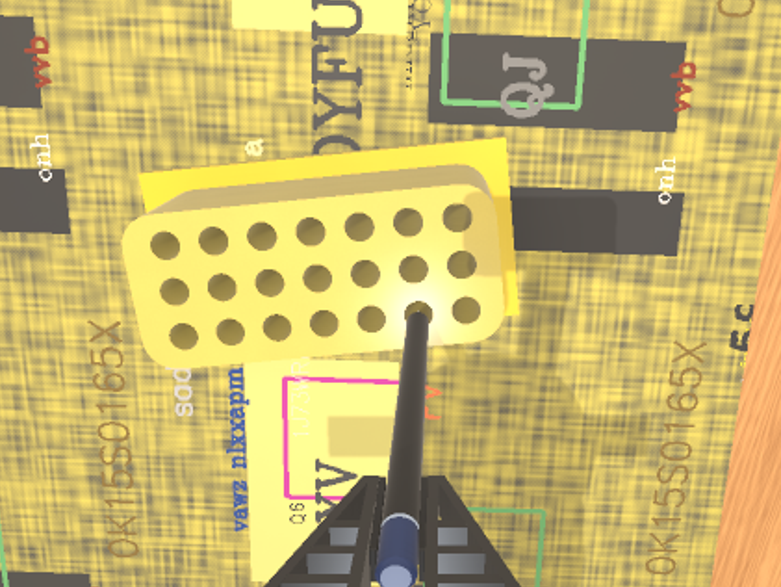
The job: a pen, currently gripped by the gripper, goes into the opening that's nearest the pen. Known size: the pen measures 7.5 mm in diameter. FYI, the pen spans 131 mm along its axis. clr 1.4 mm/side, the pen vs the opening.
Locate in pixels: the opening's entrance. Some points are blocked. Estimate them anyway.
(418, 314)
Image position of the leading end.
(418, 312)
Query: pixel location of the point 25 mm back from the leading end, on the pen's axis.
(416, 340)
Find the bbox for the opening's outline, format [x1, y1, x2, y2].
[404, 301, 433, 328]
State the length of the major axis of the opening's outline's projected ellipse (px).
29
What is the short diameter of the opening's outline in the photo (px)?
27
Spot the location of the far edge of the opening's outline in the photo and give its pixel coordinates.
(417, 328)
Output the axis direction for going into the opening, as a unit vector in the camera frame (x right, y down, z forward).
[0.00, -0.25, 0.97]
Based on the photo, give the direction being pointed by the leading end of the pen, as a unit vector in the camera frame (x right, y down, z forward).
[0.00, -0.25, 0.97]
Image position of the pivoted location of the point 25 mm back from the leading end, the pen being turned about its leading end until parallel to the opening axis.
(416, 340)
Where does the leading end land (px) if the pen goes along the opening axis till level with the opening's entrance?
(418, 309)
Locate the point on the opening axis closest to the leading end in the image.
(418, 317)
